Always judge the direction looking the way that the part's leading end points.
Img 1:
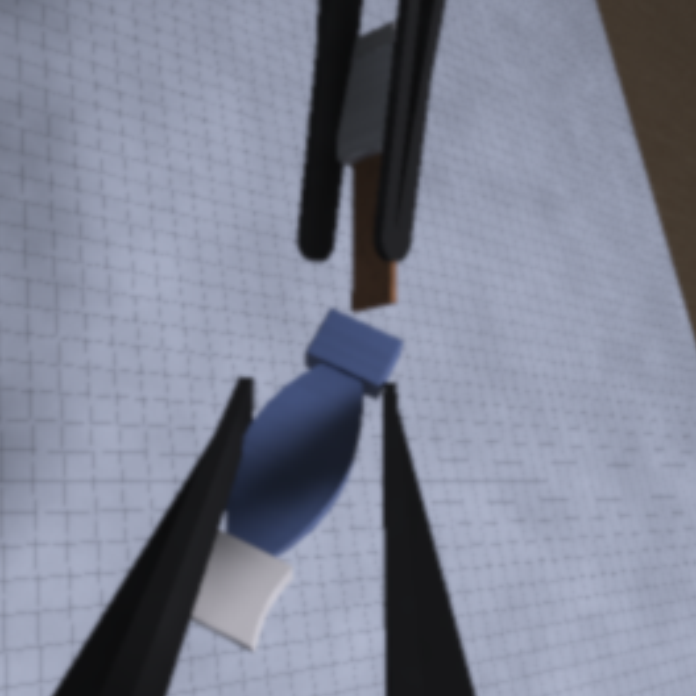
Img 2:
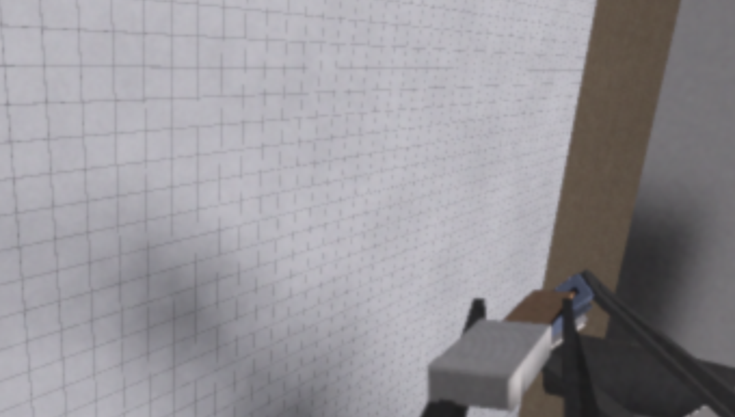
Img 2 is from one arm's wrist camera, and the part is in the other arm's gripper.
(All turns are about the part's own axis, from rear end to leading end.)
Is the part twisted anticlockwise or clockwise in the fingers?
clockwise
